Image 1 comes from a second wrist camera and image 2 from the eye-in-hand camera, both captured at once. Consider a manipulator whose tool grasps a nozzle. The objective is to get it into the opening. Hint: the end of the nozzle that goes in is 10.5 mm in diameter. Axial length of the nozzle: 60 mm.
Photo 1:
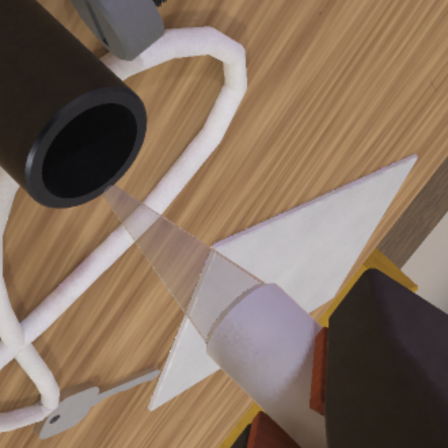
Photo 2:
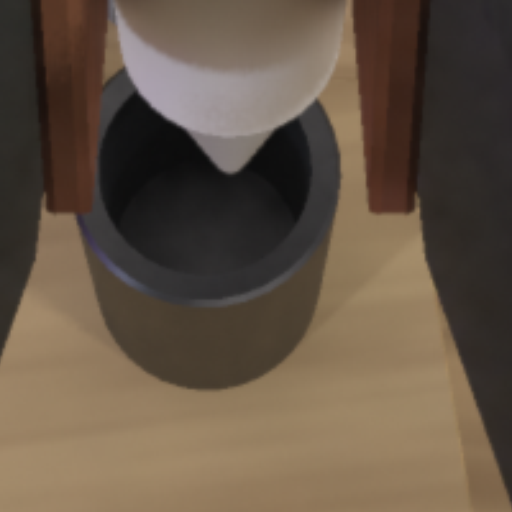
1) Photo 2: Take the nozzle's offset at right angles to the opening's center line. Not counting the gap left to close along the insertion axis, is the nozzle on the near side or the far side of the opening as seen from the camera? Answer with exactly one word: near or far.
near
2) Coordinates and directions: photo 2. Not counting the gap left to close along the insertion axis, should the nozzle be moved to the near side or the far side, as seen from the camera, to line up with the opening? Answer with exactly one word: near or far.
far
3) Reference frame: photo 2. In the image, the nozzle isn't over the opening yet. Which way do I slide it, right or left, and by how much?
Left, 1.7 mm
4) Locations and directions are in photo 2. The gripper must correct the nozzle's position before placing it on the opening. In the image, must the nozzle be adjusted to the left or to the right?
To the left
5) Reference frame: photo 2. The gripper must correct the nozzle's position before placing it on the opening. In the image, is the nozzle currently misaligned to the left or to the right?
To the right
